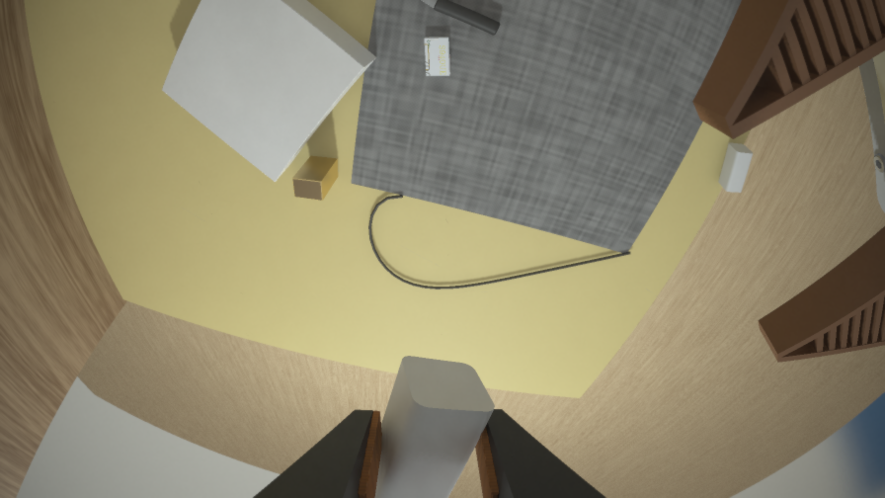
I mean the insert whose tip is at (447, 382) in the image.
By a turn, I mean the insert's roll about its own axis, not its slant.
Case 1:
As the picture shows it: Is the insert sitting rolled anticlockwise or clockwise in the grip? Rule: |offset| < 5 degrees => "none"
anticlockwise

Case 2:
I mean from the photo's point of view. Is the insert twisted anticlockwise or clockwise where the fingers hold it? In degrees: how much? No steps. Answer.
12.9 degrees anticlockwise

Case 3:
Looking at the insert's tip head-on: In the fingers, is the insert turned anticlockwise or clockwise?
anticlockwise

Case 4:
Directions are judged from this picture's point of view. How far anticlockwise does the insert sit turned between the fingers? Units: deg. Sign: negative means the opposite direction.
12.9
